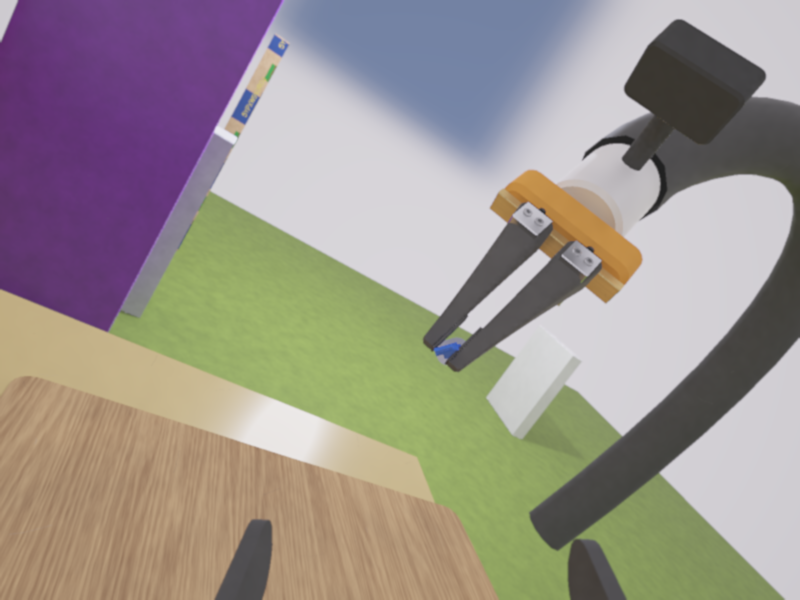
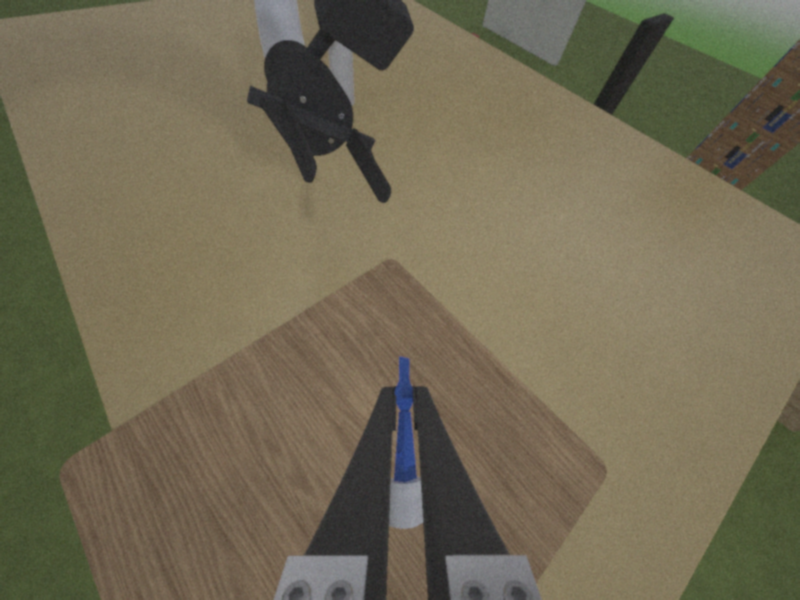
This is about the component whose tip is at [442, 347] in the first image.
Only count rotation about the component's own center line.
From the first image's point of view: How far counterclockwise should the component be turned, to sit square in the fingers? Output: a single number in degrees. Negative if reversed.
32

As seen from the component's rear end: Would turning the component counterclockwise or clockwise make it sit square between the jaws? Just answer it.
clockwise

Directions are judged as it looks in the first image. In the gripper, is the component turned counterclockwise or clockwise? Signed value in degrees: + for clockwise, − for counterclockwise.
32

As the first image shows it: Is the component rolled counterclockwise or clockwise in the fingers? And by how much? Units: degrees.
32° clockwise
